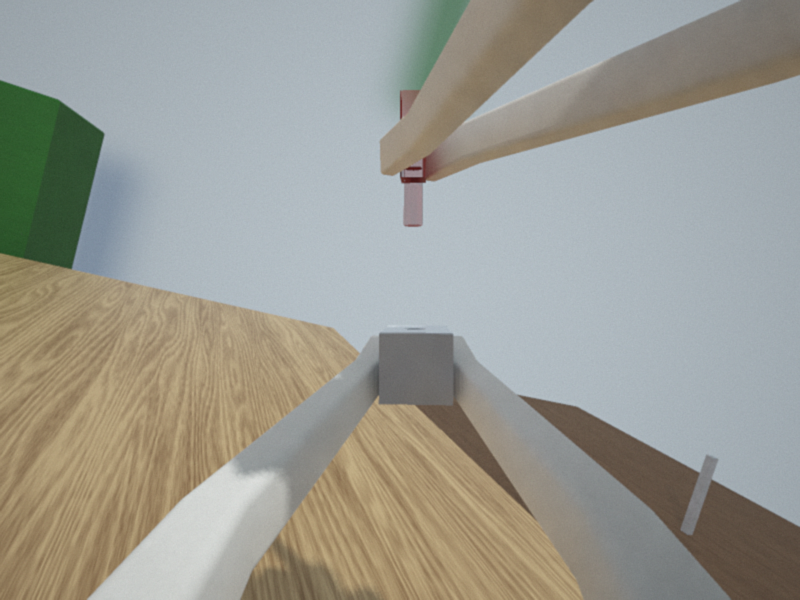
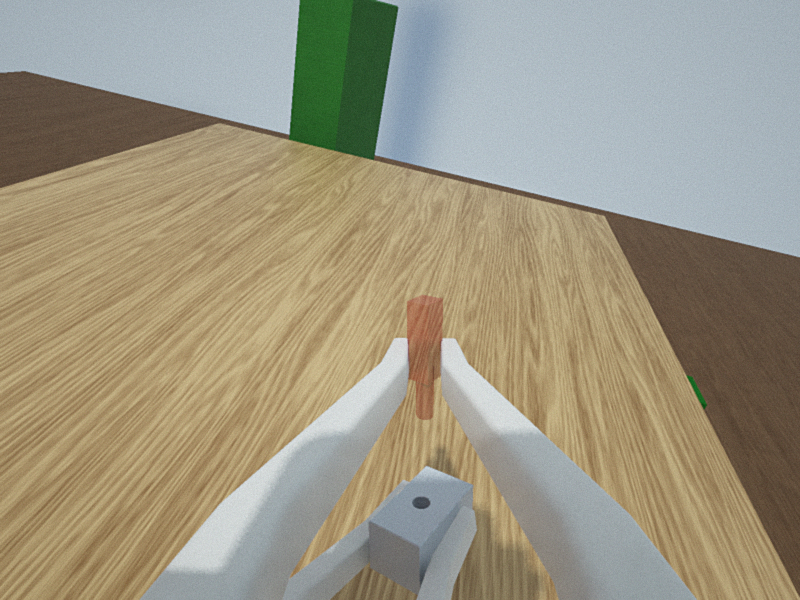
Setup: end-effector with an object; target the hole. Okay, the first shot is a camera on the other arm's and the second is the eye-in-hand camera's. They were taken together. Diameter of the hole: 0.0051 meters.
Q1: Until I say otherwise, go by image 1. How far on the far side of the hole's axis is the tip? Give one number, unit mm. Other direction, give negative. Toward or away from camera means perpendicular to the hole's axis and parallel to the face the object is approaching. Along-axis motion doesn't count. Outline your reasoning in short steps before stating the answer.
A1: Image 1: tip at [413, 225], hole at [415, 328]
Image 2: tip at [424, 415], hole at [421, 502]
Let g be the gap along the axis, d the offset away from image 1's camera, and s the offset to the right in image 1
s ≈ -0.6 mm
In image 1 it looks 26.3 mm out along the axis: 1.0 g + 0.06 d = 26.3
In image 2 it looks 1.0 mm across the axis (right is positive): 0.53 d + 0.85 s = 1.0
Solving: g = 26.1 mm, d = 2.8 mm
Answer: 2.8
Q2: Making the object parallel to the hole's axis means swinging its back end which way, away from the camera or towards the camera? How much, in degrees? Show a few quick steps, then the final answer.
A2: If it were straight, the object would be seen about 98° from end-on
It's seen about 98° from end-on
Its back end leans 98 - 98 = 0°
Answer: 0 deg
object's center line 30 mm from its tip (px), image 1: [413, 108]
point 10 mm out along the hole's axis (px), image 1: [415, 288]
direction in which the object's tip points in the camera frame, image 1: [0.00, 1.00, 0.00]
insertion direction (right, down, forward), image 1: [0.00, 1.00, 0.00]
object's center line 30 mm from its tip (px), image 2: [425, 311]
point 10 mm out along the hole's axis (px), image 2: [421, 472]
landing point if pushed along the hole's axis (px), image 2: [424, 495]
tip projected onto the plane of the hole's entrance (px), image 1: [412, 328]
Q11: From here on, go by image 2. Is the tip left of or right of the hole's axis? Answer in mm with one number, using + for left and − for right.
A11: -1.0
